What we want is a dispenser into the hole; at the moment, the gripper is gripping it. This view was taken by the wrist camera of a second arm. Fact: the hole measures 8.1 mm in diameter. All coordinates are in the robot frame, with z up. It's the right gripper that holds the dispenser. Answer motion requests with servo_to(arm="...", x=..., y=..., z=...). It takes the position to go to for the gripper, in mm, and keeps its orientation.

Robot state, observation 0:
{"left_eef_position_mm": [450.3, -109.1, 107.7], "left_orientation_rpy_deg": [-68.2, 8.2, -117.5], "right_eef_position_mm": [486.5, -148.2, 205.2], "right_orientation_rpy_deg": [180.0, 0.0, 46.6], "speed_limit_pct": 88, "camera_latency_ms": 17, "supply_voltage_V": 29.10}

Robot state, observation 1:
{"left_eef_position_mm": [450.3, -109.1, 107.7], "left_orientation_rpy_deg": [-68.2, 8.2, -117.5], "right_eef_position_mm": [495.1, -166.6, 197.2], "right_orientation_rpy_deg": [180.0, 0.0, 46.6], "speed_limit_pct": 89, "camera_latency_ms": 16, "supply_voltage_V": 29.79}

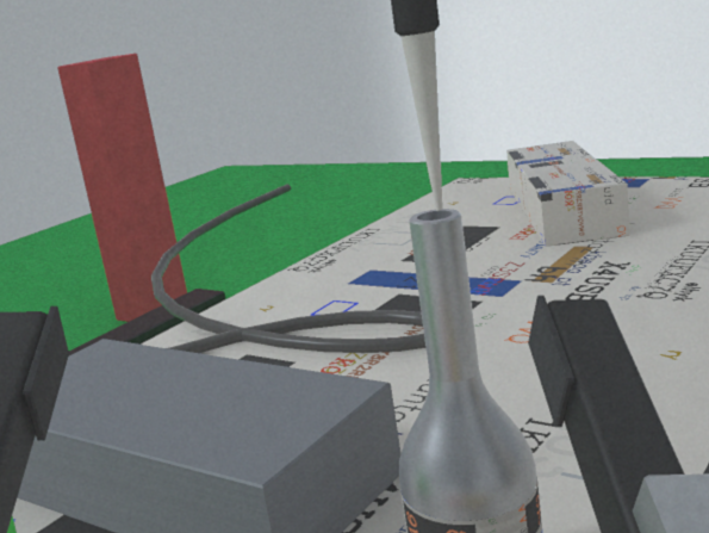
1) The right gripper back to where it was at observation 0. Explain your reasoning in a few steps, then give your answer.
Now at [495.1, -166.6, 197.2]
Move by [-8.6, 18.4, 8.0]
x: 495.1 - 8.6 = 486.5
y: -166.6 + 18.4 = -148.2
z: 197.2 + 8.0 = 205.2
So: servo_to(arm="right", x=486.5, y=-148.2, z=205.2)

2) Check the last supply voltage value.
29.79 V

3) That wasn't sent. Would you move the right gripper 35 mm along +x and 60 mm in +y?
servo_to(arm="right", x=530.1, y=-106.6, z=197.2)
